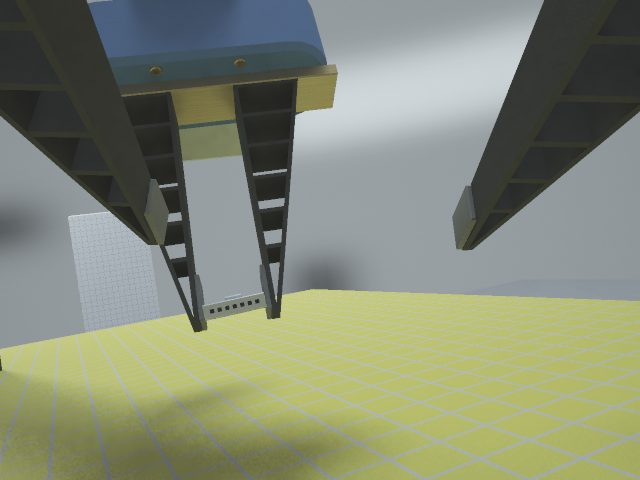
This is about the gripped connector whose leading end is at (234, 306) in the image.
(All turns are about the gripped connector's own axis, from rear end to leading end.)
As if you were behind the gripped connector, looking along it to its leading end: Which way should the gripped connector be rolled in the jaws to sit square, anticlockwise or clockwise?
Anticlockwise

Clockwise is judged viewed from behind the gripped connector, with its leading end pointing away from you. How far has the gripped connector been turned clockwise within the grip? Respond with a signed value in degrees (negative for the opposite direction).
+3.0

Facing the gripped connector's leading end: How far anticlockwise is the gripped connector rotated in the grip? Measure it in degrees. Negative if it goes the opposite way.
+3.0
